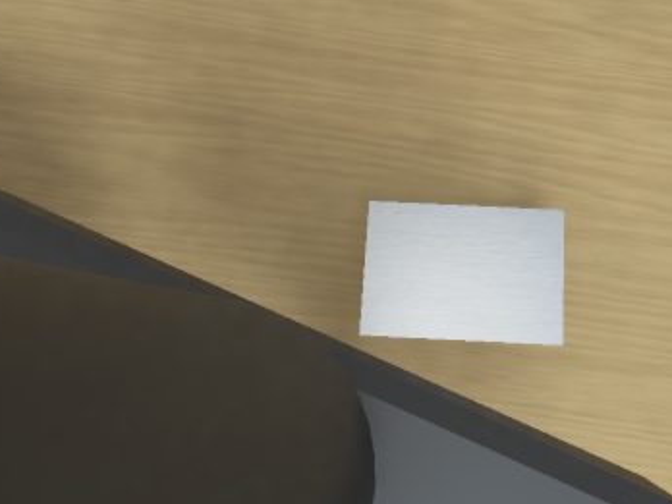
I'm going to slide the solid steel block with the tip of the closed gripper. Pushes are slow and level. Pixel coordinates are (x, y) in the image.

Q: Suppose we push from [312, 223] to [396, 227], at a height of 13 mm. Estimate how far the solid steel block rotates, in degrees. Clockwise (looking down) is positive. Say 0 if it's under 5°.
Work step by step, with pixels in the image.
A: In the image, it goes mostly right.
The center of mass is at [462, 275].
The push's line passes above the center of mass.
Pushing right, above the center of mass, turns it clockwise.
Answer: 12
